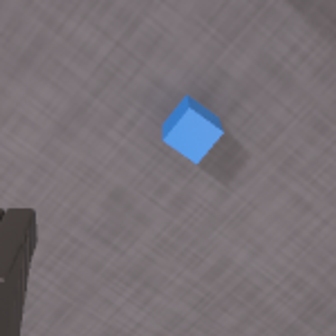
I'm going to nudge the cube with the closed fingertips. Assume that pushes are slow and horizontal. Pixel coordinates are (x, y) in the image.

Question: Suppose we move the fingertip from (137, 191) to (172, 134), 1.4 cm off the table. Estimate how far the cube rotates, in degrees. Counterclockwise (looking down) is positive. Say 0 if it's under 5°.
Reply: -22
